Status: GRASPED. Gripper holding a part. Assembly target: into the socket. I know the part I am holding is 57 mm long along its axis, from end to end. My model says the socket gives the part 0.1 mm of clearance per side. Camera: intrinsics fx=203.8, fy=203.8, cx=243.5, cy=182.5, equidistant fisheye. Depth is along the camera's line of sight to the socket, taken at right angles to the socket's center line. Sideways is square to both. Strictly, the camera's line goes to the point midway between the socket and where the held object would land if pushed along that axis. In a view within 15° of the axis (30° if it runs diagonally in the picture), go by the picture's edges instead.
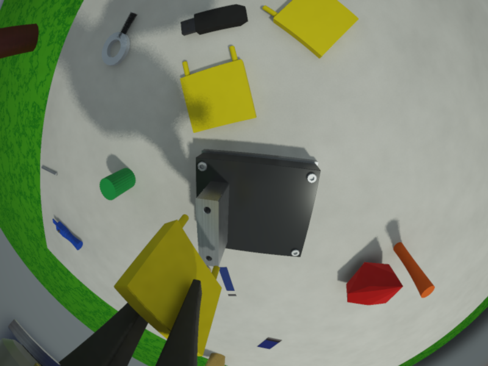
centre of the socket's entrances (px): [207, 236]
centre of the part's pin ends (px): [201, 244]
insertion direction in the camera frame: [0.14, -0.35, 0.93]
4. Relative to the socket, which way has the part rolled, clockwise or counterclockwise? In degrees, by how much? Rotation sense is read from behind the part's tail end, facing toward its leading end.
27° counterclockwise
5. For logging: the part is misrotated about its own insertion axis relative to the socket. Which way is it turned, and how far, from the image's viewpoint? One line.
counterclockwise 27 degrees
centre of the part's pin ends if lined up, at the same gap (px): [201, 248]
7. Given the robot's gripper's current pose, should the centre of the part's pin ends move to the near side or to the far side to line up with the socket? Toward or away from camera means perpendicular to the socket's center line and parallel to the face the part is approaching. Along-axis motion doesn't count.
far side
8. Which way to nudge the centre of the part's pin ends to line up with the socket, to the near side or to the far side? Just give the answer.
far side
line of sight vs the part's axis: 42°
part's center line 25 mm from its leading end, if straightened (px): [186, 274]
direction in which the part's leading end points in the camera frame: [0.12, -0.35, 0.93]
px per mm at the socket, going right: 1.6
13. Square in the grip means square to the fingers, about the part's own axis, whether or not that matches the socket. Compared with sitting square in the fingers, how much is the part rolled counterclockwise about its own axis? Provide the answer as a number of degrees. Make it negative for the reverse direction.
27
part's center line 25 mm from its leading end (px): [187, 274]
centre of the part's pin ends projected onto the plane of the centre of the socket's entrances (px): [207, 232]
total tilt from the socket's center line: 1°
